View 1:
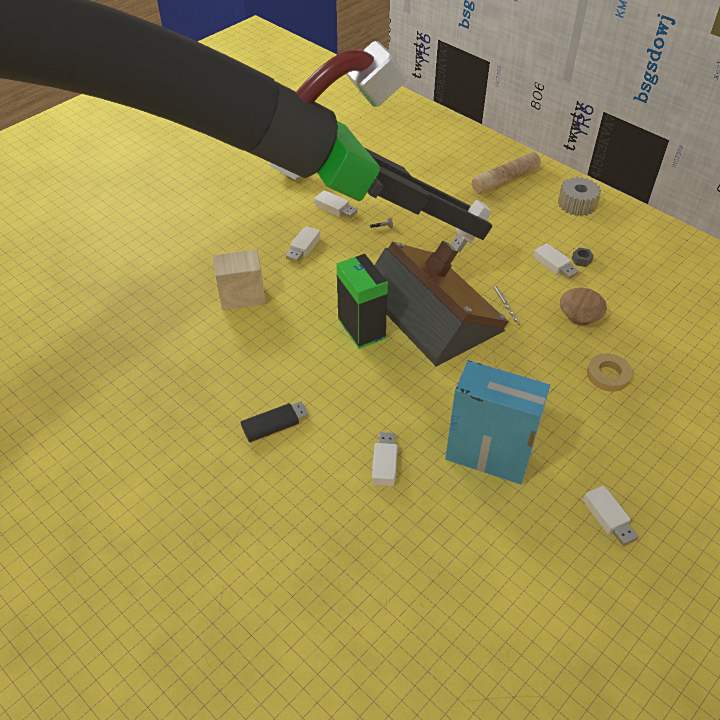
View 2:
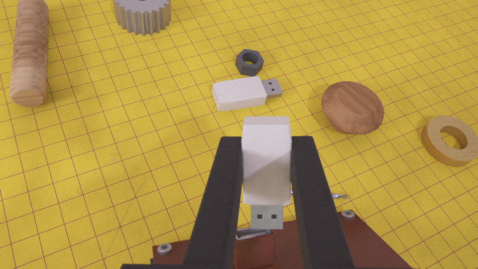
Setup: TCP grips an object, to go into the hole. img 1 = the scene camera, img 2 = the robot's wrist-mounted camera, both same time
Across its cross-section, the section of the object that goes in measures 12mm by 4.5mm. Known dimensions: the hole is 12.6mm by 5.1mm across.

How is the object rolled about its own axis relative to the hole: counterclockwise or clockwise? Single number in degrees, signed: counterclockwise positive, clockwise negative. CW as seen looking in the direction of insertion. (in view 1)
-19

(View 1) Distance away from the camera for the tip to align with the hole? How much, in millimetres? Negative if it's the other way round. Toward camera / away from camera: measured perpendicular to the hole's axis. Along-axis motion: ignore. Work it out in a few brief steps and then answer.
View 1: tip at (455, 248), hole at (450, 246)
View 2: tip at (266, 226), hole at (252, 232)
Let g be the gap along the axis, d the offset away from view 1's camera, and s the offset to the right in view 1
s ≈ 4.6 mm
In view 1 it looks 0.7 mm out along the axis: 0.98 g + 0.21 d = 0.7
In view 2 it looks 5.5 mm across the axis (right is positive): -0.79 d + 0.62 s = 5.5
Solving: g = 1.4 mm, d = -3.4 mm
Final answer: 3.4
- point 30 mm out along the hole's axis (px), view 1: (470, 216)
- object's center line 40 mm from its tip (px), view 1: (482, 207)
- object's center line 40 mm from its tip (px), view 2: (266, 126)
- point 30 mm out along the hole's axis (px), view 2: (251, 159)
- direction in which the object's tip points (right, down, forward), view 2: [0.03, 0.94, 0.35]
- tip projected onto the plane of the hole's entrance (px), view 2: (266, 229)
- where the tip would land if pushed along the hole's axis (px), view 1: (454, 249)
